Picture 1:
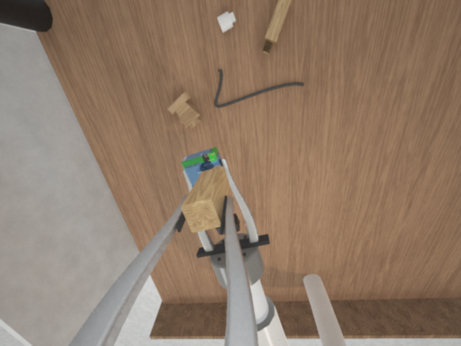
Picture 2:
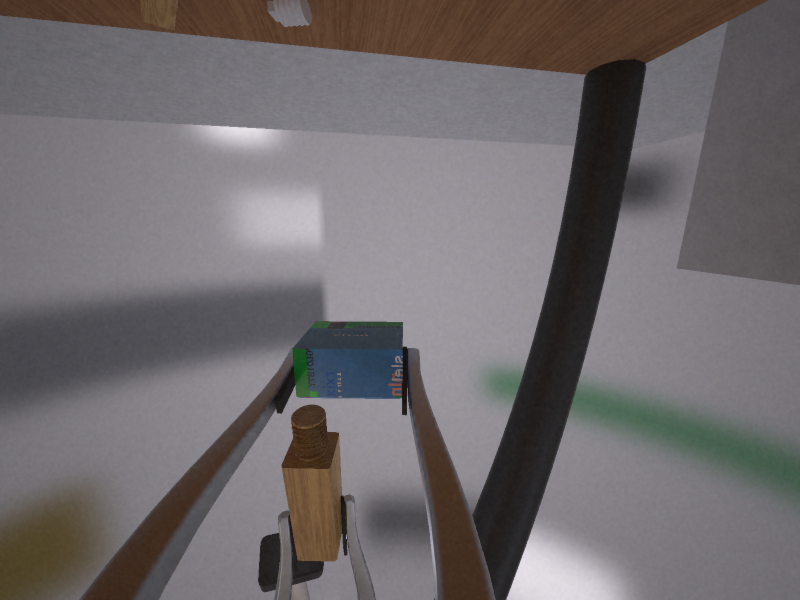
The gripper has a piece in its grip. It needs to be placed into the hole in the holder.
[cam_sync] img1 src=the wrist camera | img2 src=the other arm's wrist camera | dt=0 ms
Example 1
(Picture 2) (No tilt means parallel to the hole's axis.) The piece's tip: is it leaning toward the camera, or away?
toward
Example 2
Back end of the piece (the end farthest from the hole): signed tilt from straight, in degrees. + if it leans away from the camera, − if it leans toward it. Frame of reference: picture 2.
6°
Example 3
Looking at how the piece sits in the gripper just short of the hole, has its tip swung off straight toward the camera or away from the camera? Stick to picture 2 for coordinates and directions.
Its tip has swung 6° toward the camera.
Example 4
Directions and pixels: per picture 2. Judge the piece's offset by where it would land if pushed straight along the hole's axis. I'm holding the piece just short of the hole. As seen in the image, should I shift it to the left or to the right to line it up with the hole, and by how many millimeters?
To the right, 16.0 mm
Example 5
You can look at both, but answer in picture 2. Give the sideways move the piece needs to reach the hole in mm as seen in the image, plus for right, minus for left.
+16.0 mm
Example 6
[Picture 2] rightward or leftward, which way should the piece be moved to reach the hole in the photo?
rightward
